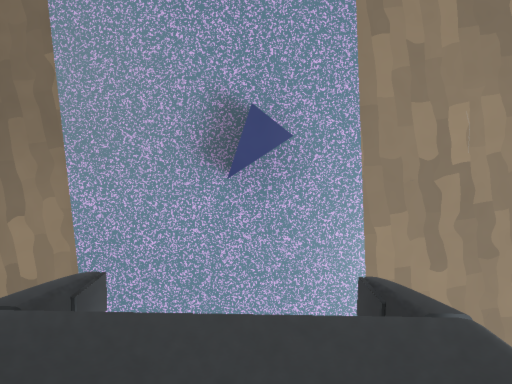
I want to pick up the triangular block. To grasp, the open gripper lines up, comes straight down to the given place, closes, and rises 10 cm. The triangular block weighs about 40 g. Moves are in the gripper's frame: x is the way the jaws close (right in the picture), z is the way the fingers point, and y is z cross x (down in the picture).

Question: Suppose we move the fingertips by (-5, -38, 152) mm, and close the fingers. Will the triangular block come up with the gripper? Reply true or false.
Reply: true

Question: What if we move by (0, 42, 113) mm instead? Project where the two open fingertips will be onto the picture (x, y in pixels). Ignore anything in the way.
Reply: (167, 290) and (310, 292)

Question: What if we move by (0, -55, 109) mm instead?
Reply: (166, 158) and (316, 161)
